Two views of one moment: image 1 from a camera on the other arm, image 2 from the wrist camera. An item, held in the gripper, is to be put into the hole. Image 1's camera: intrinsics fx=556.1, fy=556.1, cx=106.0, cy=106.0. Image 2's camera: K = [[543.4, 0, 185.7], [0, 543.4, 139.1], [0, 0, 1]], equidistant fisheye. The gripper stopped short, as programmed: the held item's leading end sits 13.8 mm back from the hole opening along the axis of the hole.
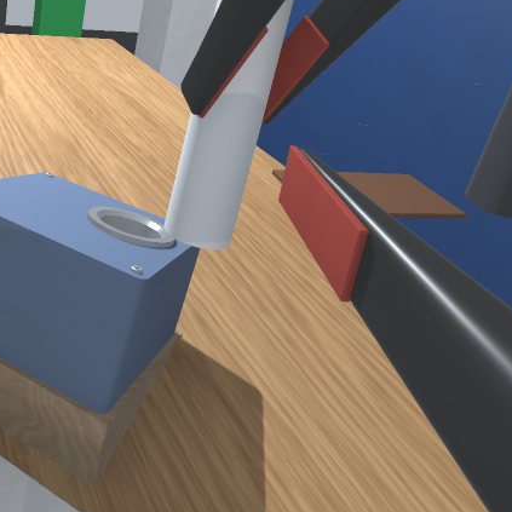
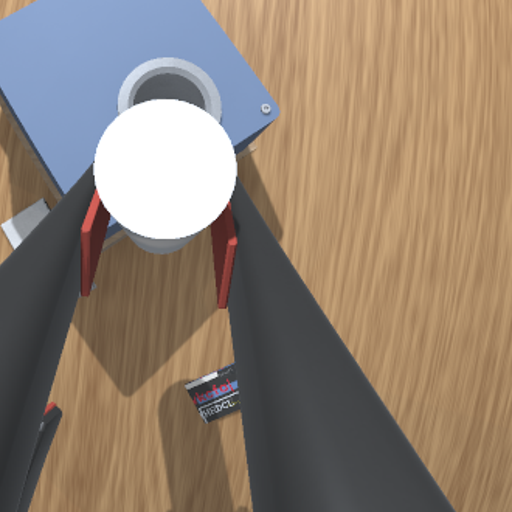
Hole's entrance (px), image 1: (131,223)
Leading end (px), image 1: (196,234)
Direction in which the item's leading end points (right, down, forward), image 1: [-0.20, 0.97, 0.16]
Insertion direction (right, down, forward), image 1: [-0.27, 0.96, 0.08]
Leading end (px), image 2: (160,217)
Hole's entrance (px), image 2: (170,105)
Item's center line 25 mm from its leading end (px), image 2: (161,209)
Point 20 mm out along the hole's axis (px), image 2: (177,86)
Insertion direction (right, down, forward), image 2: [-0.16, 0.26, 0.95]
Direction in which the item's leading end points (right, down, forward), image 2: [-0.05, 0.24, 0.97]
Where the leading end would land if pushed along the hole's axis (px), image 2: (156,222)
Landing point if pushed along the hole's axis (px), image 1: (186,269)

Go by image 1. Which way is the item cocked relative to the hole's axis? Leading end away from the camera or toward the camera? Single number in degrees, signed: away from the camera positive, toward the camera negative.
5

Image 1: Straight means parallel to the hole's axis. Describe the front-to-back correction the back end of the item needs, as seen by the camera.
Leaning away from the camera

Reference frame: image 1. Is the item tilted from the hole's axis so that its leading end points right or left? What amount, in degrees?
3° right

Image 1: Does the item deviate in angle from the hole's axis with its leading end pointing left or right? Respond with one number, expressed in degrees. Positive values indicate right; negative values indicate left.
3

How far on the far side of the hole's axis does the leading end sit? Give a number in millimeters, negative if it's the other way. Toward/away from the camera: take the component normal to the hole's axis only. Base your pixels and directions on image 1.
-36.5

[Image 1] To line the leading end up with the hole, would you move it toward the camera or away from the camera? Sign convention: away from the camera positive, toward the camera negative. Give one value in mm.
36.5

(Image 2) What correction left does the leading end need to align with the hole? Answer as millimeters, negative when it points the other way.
-4.6

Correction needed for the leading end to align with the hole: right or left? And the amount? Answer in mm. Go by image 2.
4.6 mm right
